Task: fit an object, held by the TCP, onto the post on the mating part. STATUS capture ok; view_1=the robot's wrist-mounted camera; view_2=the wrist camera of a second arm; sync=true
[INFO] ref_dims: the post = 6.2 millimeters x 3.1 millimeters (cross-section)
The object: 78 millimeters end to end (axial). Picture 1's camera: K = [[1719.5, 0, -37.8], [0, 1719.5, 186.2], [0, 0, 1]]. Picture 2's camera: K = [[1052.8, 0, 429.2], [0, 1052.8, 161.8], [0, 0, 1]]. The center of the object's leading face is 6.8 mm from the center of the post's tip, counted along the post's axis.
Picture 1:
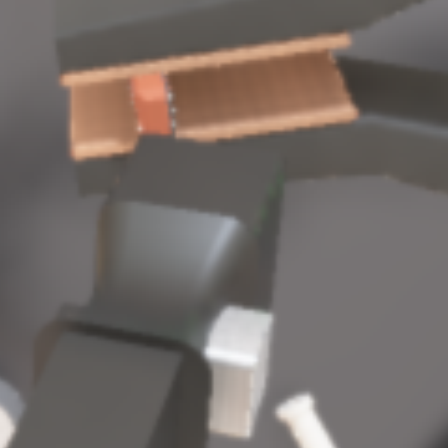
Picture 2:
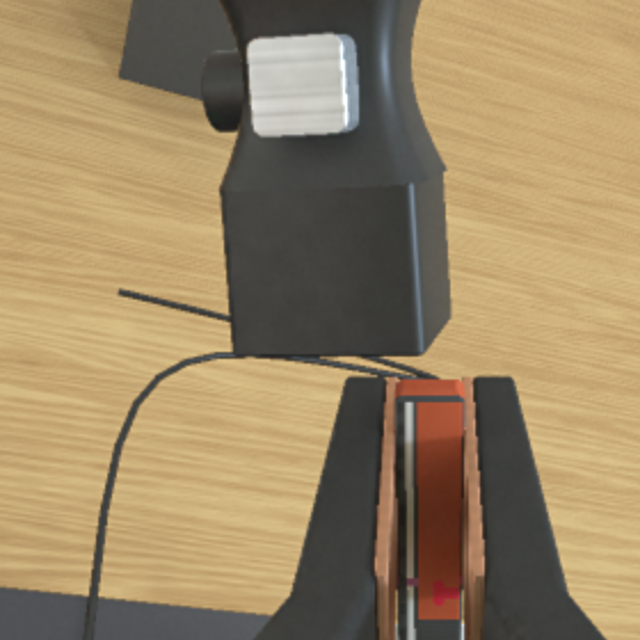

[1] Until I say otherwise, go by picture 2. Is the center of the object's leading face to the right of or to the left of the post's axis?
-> Left

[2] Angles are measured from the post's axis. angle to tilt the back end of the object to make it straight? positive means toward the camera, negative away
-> +19°

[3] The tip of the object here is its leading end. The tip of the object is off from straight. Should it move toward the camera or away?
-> away

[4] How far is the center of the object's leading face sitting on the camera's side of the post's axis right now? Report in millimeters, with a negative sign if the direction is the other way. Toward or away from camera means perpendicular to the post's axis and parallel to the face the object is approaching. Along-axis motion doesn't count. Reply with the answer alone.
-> 2.5

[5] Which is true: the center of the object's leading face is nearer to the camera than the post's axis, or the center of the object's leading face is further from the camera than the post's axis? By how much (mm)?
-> 2.5 mm nearer

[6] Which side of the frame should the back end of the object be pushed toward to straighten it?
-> Right

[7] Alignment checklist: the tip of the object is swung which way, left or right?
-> right

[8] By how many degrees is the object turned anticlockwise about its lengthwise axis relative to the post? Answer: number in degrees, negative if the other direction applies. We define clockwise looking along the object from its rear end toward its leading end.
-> -11
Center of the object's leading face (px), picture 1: (206, 219)
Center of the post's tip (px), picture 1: (157, 123)
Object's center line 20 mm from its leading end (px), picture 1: (153, 346)
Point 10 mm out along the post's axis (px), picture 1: (168, 166)
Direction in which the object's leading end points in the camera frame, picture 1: [0.32, -0.48, 0.82]
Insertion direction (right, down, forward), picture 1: [0.01, -0.39, 0.92]
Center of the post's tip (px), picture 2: (429, 384)
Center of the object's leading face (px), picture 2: (347, 337)
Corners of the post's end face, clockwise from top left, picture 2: (401, 377), (458, 377), (458, 391), (400, 391)
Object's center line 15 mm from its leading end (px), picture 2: (335, 158)
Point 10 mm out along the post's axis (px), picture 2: (429, 286)
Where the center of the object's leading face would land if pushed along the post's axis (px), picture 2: (349, 404)
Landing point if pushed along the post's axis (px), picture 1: (198, 188)
